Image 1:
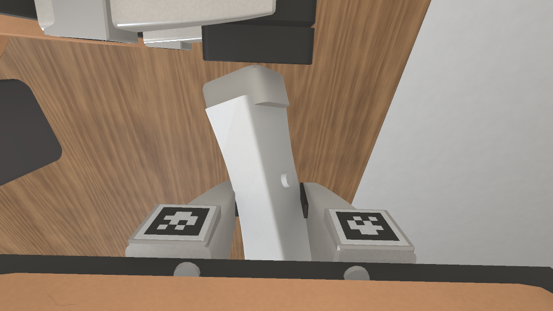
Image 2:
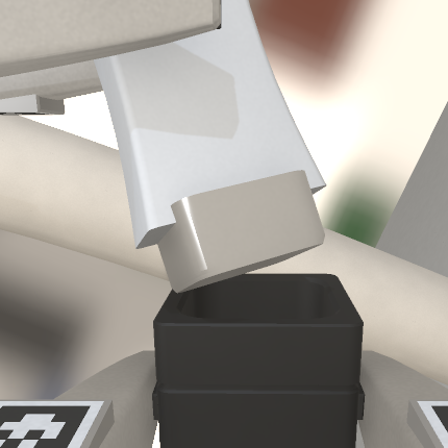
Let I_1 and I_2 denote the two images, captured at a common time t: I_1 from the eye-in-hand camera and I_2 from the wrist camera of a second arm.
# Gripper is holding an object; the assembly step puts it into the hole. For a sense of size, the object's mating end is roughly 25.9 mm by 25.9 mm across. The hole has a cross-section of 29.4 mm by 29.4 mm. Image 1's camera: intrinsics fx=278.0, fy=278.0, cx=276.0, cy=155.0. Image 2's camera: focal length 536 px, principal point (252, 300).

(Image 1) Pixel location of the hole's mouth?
(259, 62)

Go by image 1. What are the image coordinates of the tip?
(243, 79)

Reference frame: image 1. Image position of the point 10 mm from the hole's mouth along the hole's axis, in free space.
(259, 88)

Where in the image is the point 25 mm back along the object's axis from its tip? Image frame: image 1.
(258, 141)

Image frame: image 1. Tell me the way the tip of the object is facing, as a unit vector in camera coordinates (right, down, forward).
[-0.23, -0.97, -0.01]

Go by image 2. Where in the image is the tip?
(246, 269)

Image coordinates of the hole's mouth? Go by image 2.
(258, 294)

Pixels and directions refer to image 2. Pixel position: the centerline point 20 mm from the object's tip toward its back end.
(214, 169)

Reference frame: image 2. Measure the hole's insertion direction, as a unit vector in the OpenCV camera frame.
[0.00, 0.96, 0.29]

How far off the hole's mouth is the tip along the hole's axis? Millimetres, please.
6.8 mm

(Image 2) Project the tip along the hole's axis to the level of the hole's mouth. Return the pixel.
(246, 303)

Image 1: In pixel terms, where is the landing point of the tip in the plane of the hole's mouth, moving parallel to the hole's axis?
(243, 61)

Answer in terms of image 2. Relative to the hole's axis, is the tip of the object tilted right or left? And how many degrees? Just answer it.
18° right

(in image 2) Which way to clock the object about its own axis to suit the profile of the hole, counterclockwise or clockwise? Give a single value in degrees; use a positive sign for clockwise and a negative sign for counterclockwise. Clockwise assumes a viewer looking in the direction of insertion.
+24

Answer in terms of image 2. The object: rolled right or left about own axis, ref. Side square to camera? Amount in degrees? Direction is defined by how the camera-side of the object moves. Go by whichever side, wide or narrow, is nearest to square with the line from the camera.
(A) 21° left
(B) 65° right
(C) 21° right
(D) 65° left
C

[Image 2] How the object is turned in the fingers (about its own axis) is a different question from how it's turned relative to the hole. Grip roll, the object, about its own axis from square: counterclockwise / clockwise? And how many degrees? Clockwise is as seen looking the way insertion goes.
27° counterclockwise

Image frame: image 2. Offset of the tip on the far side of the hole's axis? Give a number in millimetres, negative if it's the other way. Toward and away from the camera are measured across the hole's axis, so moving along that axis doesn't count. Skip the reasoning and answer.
-6.3

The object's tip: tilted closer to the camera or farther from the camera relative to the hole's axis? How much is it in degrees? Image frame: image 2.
16° closer

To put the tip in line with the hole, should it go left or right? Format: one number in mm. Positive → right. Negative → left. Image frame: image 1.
+6.5

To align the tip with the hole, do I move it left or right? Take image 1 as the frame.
Right
